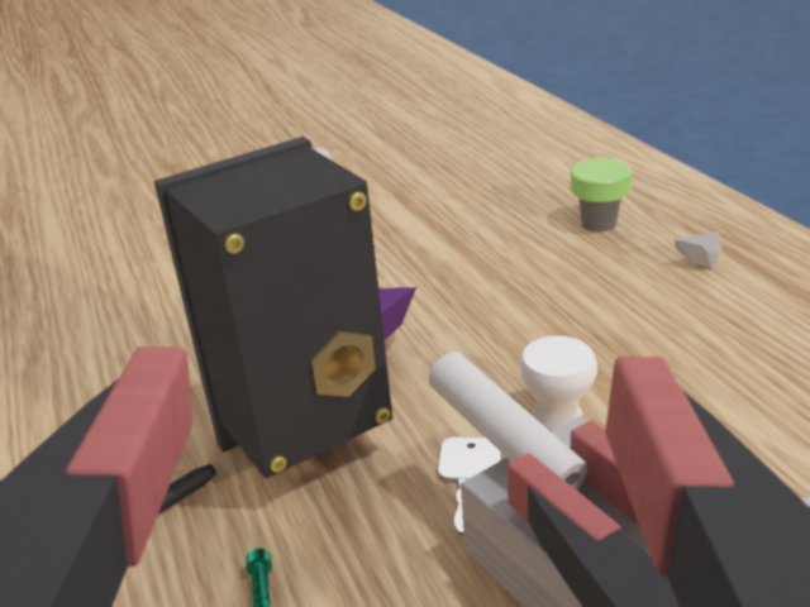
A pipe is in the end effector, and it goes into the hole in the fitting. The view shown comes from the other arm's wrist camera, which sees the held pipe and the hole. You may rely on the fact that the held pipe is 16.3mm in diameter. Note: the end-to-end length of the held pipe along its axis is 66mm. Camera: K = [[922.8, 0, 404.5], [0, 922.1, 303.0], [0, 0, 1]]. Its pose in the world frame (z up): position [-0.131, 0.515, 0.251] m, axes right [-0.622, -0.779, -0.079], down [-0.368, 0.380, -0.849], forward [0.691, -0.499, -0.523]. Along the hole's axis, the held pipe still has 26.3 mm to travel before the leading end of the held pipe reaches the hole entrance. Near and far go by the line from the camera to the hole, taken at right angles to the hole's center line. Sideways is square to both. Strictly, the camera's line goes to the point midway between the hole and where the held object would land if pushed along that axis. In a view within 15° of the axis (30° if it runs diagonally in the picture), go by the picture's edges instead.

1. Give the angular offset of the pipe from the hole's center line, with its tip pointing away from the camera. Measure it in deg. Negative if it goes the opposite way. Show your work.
If it were straight, the pipe would be seen about 47° from end-on
It's seen about 54° from end-on
Its rear end leans 54 - 47 = 7° away from the camera, so its tip points towards the camera
Answer: -7
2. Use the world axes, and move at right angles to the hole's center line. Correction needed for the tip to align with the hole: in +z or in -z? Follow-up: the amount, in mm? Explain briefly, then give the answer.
Move down in the image ≈ 22.8 mm, along [0.08, 0.82, -0.56]
Move away from the camera ≈ -16.3 mm, along [-0.06, -0.56, -0.83]
z: 22.8 × -0.56 + -16.3 × -0.83 = 0.8 mm
Answer: 0.8 mm +z
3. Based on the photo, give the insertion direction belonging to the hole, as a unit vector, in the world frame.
[1.00, -0.10, 0.00]
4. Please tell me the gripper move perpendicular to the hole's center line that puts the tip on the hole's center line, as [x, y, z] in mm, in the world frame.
[2.7, 27.9, 0.7]
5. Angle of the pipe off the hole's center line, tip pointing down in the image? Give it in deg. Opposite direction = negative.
-3
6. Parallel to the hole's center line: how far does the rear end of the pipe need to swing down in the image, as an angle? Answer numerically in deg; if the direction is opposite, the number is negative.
-3
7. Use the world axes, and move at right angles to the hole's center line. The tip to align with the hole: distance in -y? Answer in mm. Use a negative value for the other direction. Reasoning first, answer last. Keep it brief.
Move down in the image ≈ 22.8 mm, along [0.08, 0.82, -0.56]
Move away from the camera ≈ -16.3 mm, along [-0.06, -0.56, -0.83]
y: 22.8 × 0.82 + -16.3 × -0.56 = 27.8 mm
Answer: -27.8
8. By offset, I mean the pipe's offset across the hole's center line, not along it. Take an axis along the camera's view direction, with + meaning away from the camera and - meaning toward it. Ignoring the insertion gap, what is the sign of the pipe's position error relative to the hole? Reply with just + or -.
+
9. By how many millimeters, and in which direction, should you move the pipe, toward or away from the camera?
16.3 mm toward the camera
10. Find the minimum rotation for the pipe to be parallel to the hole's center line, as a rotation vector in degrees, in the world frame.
[1, 7, -2]
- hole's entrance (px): (344, 365)
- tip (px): (446, 371)
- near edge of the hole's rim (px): (331, 354)
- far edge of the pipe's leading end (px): (455, 379)
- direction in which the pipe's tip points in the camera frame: [-0.57, -0.50, 0.65]
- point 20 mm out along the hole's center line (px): (372, 390)
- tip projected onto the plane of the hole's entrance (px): (407, 339)
